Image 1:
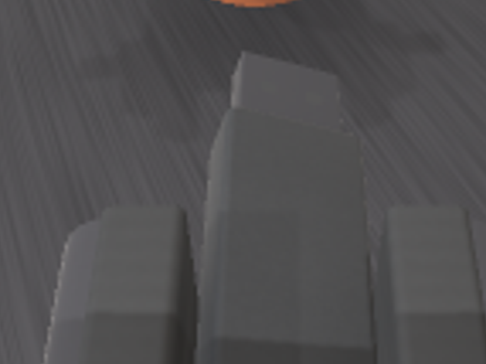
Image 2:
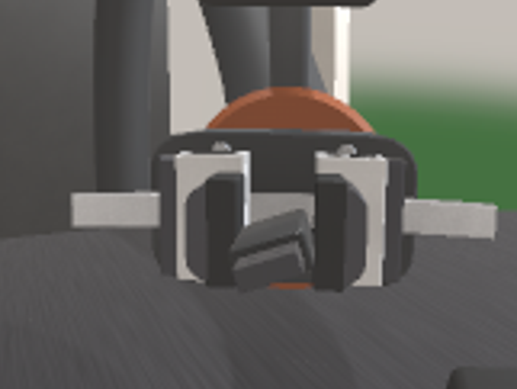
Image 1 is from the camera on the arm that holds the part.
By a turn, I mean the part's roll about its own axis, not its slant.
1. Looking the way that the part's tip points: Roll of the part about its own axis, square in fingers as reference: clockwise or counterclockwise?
Clockwise

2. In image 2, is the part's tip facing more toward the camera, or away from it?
Toward

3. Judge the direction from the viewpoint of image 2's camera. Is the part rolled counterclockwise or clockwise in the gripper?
Counterclockwise
